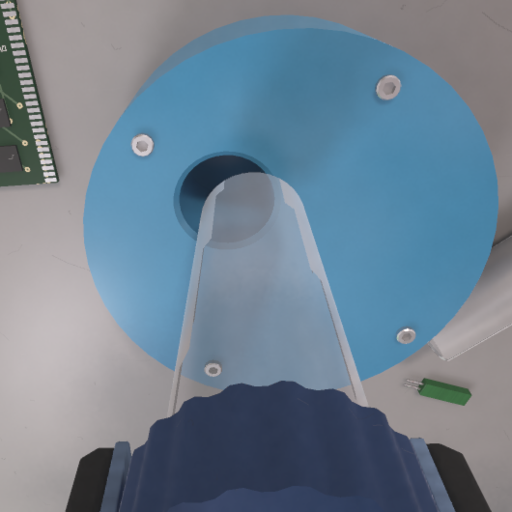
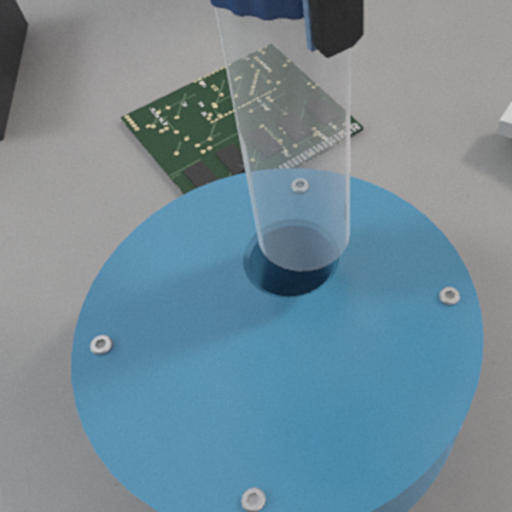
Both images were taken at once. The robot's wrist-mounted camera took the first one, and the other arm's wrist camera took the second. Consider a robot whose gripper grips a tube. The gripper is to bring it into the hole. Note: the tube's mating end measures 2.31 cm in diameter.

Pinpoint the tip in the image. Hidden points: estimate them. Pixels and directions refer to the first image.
(252, 220)
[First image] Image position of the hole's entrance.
(226, 203)
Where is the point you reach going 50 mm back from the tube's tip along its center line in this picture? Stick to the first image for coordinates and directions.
(263, 369)
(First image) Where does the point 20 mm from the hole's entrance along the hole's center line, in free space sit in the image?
(228, 241)
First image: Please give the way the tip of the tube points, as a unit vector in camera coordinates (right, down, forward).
[0.04, -0.44, 0.90]
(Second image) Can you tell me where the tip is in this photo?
(304, 236)
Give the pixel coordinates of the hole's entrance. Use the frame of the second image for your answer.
(291, 257)
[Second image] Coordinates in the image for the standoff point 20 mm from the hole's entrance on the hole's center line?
(283, 212)
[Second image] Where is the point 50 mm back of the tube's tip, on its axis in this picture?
(289, 68)
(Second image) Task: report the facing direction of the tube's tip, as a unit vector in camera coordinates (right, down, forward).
[-0.03, 0.56, 0.83]
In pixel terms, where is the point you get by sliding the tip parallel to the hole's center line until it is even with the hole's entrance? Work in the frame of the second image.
(308, 267)
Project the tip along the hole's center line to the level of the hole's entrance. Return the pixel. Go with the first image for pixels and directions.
(249, 195)
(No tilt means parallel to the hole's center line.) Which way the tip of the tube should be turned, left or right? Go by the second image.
It should be turned to the right.
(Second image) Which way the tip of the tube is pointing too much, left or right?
It points too much to the left.
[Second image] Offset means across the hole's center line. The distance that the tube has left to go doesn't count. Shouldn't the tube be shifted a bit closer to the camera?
No
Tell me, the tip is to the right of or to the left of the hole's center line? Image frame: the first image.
Right
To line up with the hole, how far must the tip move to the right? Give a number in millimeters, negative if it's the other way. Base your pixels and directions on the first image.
-5.7
